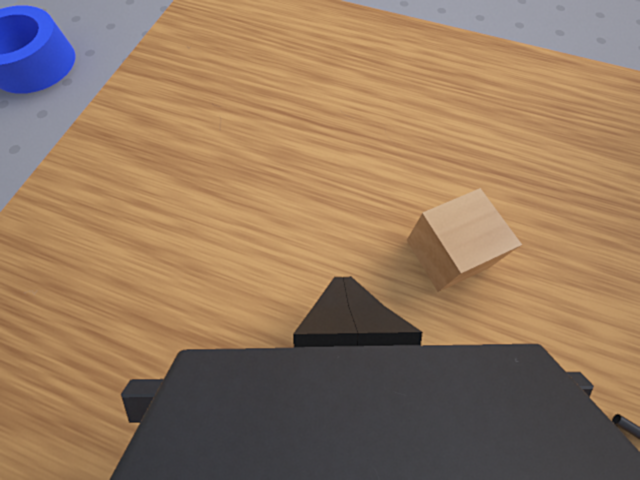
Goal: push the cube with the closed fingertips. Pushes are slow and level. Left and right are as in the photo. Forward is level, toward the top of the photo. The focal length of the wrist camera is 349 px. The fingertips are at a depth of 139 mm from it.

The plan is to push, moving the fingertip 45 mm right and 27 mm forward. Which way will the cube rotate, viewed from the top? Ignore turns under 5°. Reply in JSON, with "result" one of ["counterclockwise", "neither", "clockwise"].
{"result": "clockwise"}
